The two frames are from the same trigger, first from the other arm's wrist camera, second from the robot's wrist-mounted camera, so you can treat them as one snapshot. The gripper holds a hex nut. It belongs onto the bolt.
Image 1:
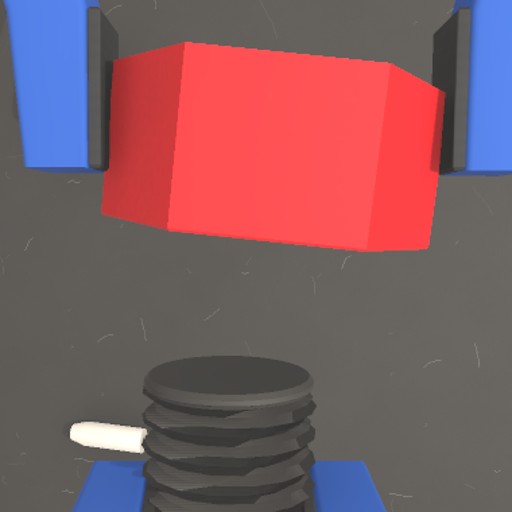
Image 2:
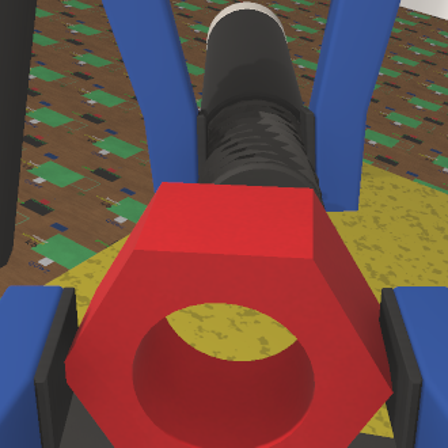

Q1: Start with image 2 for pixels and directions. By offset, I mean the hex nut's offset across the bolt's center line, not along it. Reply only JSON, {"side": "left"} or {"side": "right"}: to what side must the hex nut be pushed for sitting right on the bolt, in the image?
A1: {"side": "right"}
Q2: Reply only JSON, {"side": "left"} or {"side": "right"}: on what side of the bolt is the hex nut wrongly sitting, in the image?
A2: {"side": "left"}
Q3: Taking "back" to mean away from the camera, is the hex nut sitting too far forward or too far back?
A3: too far back
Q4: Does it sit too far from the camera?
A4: Yes.
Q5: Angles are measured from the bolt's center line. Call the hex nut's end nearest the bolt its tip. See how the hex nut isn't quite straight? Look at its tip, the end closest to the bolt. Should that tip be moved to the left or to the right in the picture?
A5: Left
